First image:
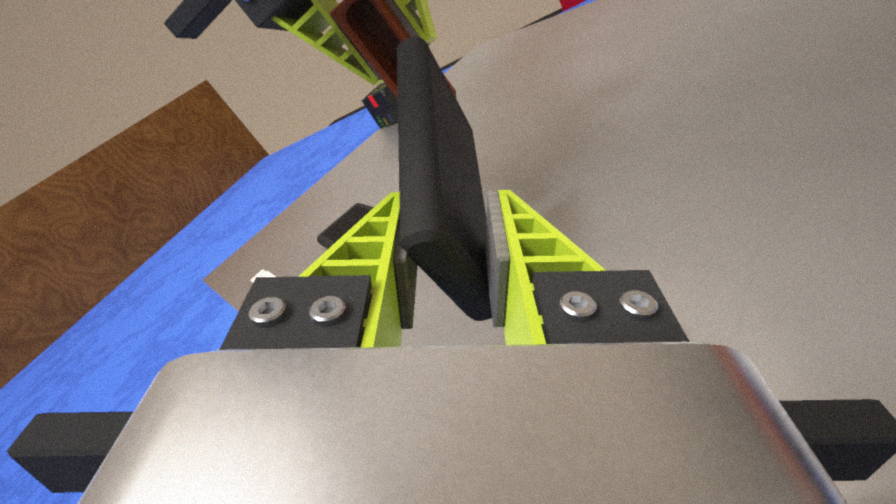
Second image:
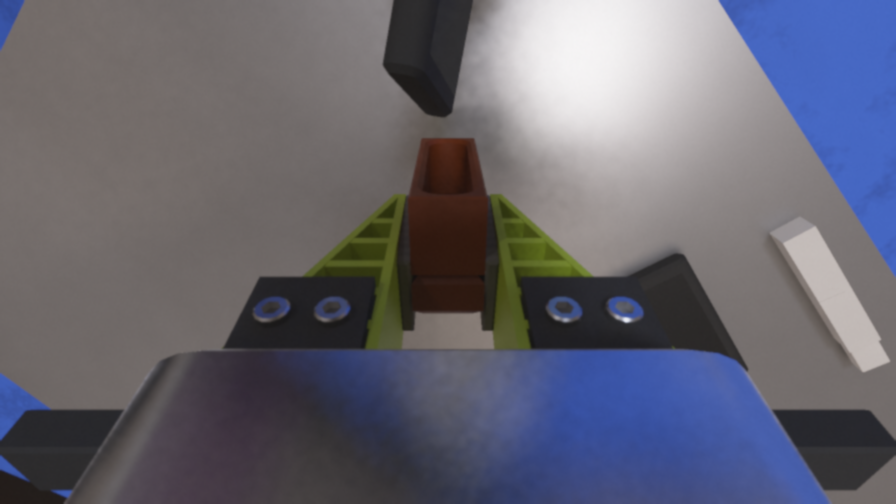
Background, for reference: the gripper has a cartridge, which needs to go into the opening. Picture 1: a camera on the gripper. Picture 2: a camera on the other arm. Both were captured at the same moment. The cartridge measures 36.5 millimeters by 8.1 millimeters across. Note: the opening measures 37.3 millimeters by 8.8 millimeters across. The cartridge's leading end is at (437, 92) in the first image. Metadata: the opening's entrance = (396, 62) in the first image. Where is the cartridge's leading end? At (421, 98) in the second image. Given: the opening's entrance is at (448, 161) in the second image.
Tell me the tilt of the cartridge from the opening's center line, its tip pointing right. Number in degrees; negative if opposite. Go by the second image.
-11
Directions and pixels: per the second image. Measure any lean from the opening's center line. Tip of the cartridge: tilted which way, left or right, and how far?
11° to the left
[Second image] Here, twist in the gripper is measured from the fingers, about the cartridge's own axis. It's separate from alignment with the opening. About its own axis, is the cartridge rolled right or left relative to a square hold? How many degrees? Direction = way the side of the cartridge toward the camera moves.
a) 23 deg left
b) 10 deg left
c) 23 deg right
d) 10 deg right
c
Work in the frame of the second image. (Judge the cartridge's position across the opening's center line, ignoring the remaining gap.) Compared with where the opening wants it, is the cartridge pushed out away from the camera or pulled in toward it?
Pushed out
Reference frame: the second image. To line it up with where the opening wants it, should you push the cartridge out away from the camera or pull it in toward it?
Pull in
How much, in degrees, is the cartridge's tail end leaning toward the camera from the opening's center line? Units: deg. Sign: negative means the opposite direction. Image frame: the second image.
-21
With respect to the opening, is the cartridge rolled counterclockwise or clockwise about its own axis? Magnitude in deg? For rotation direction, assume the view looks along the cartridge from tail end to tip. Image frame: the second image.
clockwise, 12 deg
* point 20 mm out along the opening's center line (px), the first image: (389, 75)
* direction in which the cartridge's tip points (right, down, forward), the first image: [-0.07, -0.82, 0.57]
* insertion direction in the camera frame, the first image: [-0.01, -0.52, 0.85]
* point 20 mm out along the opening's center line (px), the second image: (448, 53)
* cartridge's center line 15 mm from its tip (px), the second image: (434, 27)
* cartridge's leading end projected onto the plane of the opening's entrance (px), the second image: (422, 146)
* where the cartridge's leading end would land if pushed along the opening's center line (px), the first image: (438, 85)
